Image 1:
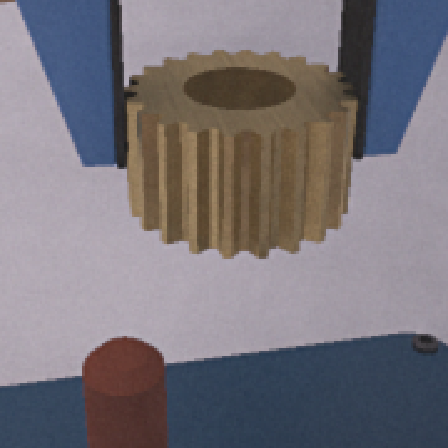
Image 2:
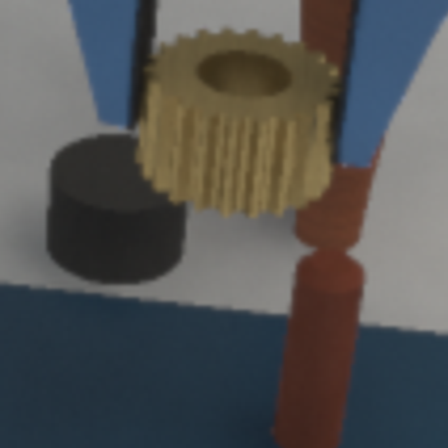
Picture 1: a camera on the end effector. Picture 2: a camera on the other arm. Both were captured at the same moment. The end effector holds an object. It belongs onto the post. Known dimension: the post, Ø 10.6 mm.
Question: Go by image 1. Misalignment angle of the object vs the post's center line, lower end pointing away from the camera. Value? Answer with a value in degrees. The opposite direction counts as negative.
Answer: 1
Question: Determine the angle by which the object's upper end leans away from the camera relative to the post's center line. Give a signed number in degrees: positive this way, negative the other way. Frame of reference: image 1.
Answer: -1
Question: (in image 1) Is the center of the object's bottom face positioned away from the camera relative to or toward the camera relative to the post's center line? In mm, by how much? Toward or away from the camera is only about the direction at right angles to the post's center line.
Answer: away, 7.2 mm
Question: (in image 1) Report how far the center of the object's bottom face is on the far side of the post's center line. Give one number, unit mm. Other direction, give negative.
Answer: 7.2
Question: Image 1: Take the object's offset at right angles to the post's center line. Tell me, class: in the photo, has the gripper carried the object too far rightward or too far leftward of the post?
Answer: It has carried it too far rightward.
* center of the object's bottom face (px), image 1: (237, 196)
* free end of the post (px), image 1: (122, 353)
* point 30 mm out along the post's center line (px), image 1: (109, 135)
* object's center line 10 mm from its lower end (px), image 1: (238, 124)
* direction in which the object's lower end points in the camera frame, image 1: [0.02, 0.92, 0.39]
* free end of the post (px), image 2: (332, 260)
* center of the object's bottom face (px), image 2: (234, 165)
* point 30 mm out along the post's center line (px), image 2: (357, 88)
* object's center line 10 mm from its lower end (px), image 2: (241, 104)
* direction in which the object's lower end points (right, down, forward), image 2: [-0.09, 0.86, 0.51]
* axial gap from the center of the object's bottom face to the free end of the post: 17.9 mm
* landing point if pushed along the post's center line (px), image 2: (223, 267)
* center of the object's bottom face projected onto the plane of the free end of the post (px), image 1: (236, 314)
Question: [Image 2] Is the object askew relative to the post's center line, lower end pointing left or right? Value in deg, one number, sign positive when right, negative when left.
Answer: 0
